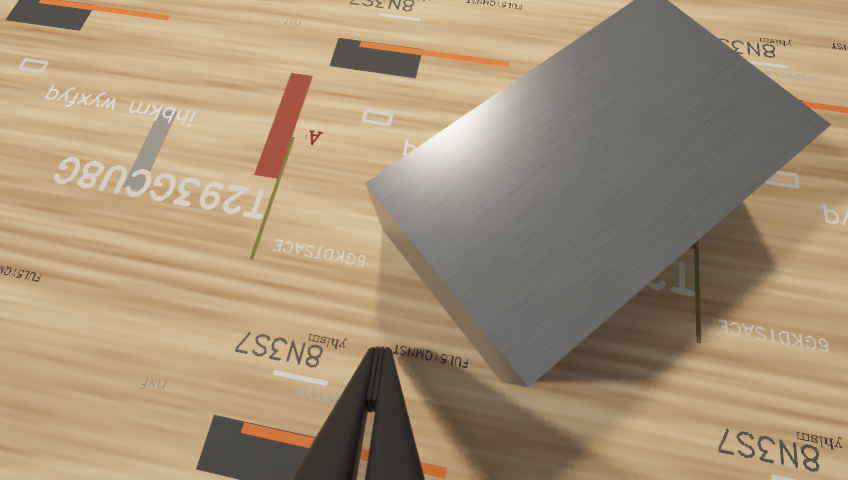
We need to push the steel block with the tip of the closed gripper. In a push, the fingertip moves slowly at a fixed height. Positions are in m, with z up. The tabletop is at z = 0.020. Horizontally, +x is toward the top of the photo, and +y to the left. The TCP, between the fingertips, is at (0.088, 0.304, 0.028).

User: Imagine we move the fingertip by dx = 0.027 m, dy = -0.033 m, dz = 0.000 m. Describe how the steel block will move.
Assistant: It slides along with almost no turn.

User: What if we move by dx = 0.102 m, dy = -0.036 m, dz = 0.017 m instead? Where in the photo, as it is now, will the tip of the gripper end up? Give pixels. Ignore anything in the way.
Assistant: (488, 40)

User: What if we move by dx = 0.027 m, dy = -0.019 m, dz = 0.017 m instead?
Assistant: (442, 250)

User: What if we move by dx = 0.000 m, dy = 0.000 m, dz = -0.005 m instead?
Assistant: (382, 353)

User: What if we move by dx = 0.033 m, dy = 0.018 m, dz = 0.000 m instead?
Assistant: (331, 248)
